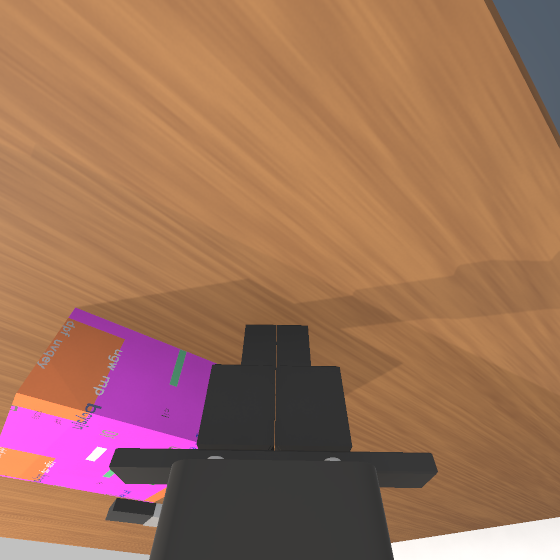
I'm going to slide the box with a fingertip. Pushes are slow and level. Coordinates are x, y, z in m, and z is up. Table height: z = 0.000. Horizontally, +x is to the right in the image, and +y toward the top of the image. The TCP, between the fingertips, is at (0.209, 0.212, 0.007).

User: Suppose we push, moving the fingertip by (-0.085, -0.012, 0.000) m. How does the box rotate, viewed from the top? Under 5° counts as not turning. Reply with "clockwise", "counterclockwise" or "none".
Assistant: counterclockwise

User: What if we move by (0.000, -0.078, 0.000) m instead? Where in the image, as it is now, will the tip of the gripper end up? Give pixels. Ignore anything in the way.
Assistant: (277, 412)

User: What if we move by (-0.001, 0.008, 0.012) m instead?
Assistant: (273, 344)

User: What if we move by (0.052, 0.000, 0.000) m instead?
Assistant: (390, 334)

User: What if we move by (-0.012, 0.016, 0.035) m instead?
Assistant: (239, 387)
